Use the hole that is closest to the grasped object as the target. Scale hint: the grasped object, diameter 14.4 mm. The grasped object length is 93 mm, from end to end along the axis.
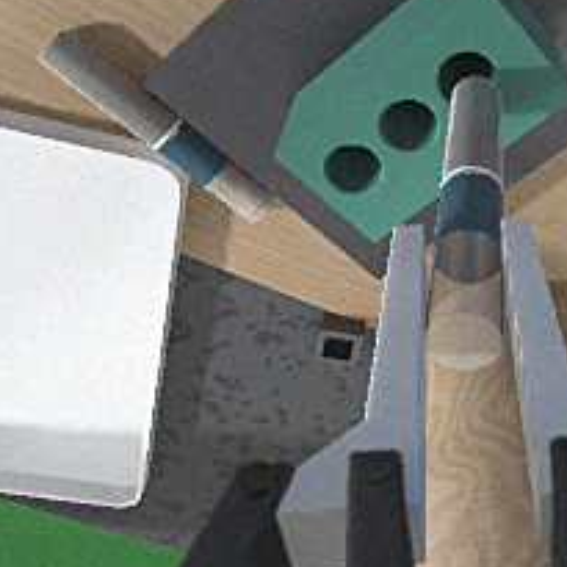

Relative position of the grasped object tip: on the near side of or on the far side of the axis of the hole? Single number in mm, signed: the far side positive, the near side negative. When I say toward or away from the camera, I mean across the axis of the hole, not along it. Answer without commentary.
+4.1
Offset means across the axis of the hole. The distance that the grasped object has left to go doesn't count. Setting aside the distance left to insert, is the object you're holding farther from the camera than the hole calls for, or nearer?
Farther
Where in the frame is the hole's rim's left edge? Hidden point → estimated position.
(438, 84)
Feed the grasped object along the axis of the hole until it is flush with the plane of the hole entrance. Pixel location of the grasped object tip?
(476, 92)
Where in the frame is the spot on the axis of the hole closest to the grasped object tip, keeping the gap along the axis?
(468, 85)
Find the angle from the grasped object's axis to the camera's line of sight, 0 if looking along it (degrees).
28
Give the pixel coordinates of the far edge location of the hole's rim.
(471, 107)
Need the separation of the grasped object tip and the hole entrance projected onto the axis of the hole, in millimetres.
3.2
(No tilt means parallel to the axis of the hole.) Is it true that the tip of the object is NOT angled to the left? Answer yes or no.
yes
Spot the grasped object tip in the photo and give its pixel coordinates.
(477, 97)
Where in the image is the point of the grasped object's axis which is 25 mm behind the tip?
(474, 143)
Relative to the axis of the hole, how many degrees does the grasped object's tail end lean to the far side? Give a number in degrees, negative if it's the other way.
+2
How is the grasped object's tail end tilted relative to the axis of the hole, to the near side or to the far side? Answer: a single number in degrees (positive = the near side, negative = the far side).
-2
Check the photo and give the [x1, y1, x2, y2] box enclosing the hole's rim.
[438, 52, 497, 107]
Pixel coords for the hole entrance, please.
(467, 80)
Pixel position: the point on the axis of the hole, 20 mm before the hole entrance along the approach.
(471, 112)
